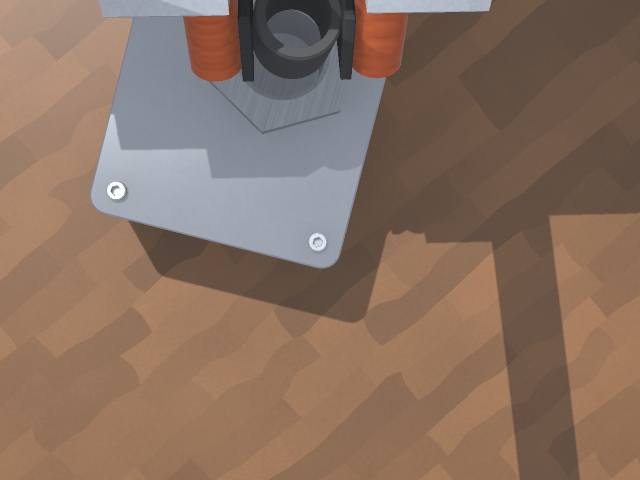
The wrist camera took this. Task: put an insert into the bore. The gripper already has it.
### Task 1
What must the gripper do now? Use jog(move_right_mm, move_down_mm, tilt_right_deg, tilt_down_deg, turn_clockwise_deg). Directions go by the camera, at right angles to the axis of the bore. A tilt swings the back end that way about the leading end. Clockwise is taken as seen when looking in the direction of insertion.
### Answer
jog(-1.6, 0.7, -2, 1, 0)
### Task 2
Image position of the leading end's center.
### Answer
(291, 39)
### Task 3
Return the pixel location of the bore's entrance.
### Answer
(282, 51)
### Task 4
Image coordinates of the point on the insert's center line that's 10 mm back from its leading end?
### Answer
(295, 26)
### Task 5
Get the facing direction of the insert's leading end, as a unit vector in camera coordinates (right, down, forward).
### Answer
[-0.10, -0.03, 0.99]
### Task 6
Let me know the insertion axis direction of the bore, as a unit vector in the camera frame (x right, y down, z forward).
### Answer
[-0.06, -0.04, 1.00]
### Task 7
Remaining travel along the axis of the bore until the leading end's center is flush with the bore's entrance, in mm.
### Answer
Unclear from nearly end-on: roughly 0 to 13 mm. A side view would settle it.
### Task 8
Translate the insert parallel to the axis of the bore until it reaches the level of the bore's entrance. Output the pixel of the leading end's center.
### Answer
(290, 48)
